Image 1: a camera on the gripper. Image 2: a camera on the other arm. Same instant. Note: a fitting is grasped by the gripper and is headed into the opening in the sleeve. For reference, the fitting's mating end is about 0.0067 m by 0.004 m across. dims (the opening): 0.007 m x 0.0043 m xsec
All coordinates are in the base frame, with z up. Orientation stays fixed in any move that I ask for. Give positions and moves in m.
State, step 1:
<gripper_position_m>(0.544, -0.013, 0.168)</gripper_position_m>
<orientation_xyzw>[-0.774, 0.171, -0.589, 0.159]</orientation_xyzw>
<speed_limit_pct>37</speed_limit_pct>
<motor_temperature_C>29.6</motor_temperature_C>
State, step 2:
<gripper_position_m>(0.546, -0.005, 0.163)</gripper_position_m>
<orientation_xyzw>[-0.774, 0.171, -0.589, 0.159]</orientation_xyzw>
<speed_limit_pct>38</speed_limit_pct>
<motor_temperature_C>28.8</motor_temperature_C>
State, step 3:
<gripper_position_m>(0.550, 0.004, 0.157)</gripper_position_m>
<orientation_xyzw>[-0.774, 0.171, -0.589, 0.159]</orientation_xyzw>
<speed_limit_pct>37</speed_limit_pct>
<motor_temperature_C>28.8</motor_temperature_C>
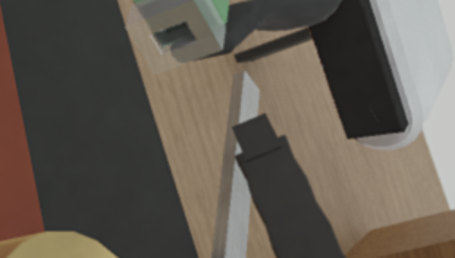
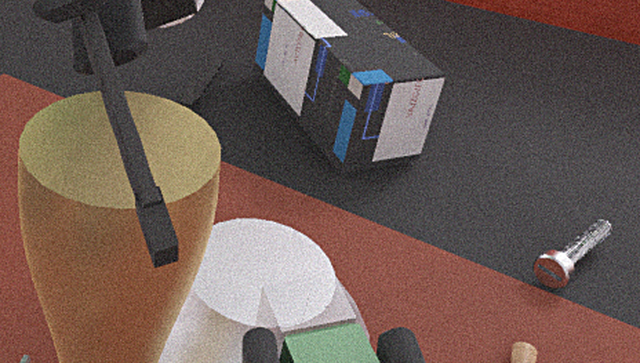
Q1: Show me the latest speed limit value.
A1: 37%

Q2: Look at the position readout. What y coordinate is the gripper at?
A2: 0.004 m

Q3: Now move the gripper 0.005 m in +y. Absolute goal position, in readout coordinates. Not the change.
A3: (0.550, 0.009, 0.157)

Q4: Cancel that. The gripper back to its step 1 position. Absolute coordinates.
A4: (0.544, -0.013, 0.168)
